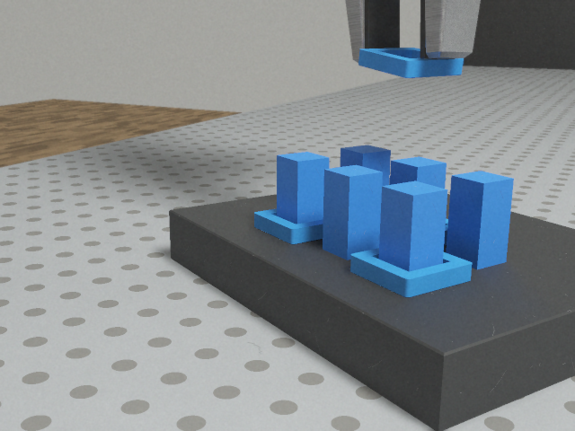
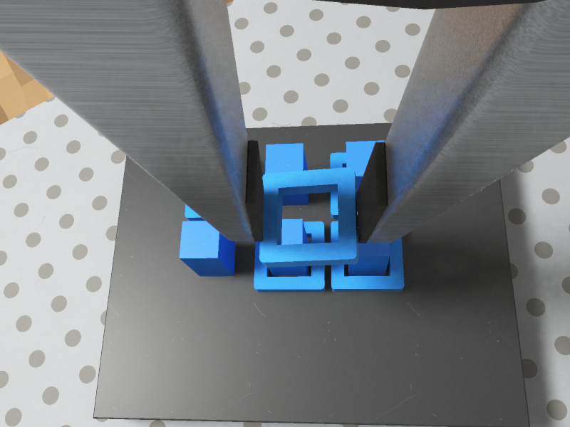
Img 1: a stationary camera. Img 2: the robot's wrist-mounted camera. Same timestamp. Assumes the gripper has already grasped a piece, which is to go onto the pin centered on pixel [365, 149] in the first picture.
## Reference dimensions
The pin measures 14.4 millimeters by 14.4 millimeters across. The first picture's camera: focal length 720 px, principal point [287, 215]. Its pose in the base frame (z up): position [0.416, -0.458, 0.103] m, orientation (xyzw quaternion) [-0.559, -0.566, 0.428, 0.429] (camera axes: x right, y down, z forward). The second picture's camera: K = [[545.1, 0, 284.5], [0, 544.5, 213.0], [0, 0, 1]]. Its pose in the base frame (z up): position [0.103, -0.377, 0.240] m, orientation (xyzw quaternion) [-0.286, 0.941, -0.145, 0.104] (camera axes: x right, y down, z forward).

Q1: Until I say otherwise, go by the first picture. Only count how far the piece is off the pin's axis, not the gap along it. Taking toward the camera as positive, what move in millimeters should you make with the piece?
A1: -10.7 mm
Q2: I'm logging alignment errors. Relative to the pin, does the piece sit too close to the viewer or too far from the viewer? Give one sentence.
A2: It sits too close to the viewer.
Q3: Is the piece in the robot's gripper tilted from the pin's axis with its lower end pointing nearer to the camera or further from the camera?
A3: further
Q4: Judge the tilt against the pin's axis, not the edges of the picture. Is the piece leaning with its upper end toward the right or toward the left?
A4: Its upper end is leaning toward the right.
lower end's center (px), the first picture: [409, 70]
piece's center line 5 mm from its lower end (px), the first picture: [410, 56]
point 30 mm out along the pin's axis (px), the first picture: [368, 73]
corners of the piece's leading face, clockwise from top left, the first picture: [356, 65], [411, 62], [462, 75], [406, 78]
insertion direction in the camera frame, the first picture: [-0.01, 0.96, 0.27]
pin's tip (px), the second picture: [368, 236]
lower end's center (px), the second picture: [311, 220]
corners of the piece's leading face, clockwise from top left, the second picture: [267, 181], [356, 175], [358, 264], [264, 267]
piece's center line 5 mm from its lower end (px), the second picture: [308, 215]
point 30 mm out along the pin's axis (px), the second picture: [371, 207]
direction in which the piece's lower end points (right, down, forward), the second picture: [0.22, 0.33, 0.92]
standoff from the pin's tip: 32.3 mm
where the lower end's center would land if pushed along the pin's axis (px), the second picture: [317, 249]
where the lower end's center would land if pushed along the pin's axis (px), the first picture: [404, 155]
